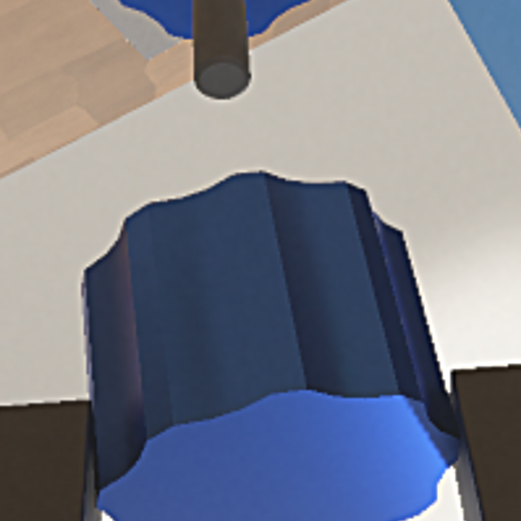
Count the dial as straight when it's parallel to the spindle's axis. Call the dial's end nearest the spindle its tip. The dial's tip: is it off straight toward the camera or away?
Toward, by 9°.

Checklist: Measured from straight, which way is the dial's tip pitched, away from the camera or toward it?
The tip is pitched 9° toward the camera.

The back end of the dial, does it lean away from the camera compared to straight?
Yes

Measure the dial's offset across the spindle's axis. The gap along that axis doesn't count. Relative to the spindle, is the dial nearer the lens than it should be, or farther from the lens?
Nearer

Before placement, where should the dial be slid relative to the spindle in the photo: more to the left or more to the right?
It should be slid more to the left.

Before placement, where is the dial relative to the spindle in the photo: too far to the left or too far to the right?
It's too far to the right.

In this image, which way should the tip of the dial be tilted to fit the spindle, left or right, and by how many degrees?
Right, 6 degrees
